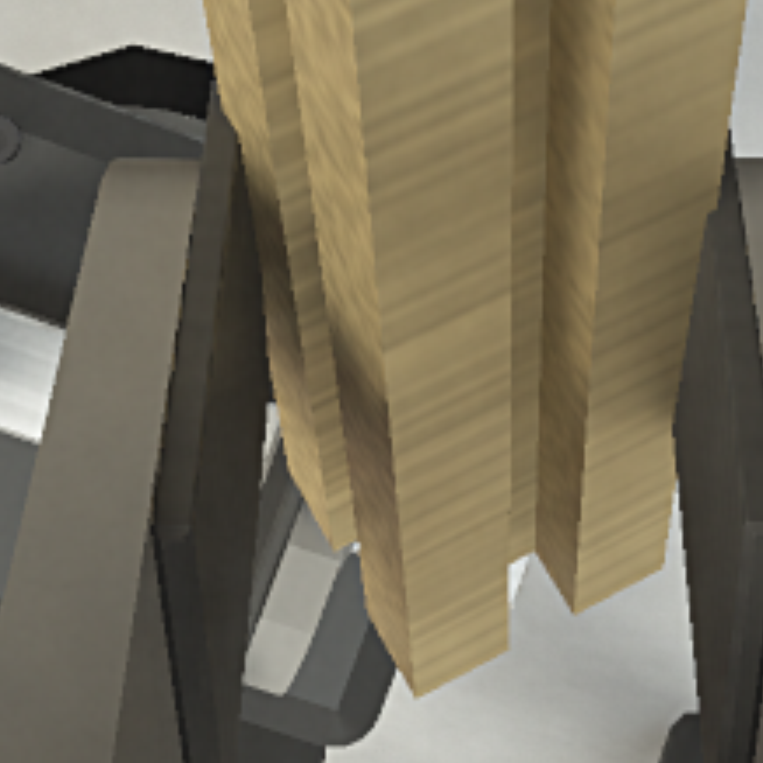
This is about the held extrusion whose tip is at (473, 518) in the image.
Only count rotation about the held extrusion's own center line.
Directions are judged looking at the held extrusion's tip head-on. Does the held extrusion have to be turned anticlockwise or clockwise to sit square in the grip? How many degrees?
anticlockwise, 28.3°
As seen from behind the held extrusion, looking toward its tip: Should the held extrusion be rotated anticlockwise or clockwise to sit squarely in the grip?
clockwise
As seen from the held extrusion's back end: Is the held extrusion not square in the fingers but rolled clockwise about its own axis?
no
